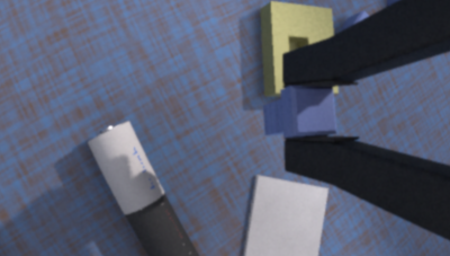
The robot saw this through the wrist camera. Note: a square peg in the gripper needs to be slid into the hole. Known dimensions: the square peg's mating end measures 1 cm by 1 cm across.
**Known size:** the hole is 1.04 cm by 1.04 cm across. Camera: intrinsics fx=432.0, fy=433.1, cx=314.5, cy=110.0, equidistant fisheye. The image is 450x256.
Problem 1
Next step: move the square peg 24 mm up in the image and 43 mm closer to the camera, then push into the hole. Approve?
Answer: Not yet. That move goes the wrong way. Swing the square peg's rear end 2° down in the image and 2° farther from the camera, pivoting on its tip. Move the square peg 24 mm up in the image and 43 mm farther from the camera. Then push it straight in.
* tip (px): [277, 120]
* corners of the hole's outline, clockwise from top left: [288, 36], [308, 37], [309, 59], [290, 58]
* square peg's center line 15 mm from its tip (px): [297, 114]
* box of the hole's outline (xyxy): [288, 36, 309, 59]
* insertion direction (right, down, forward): [-0.53, 0.11, 0.84]
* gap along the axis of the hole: 39 mm
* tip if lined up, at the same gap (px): [348, 25]
